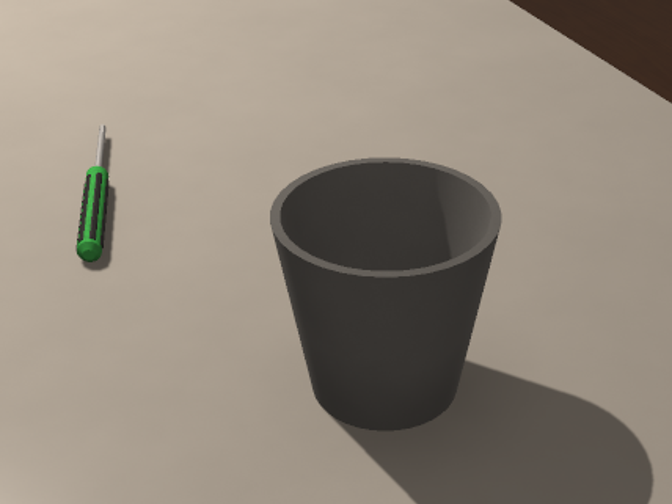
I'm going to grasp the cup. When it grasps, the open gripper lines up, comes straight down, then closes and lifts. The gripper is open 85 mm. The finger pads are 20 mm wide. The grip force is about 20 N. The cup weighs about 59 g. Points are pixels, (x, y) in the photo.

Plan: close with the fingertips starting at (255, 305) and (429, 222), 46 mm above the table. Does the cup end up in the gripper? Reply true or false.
true
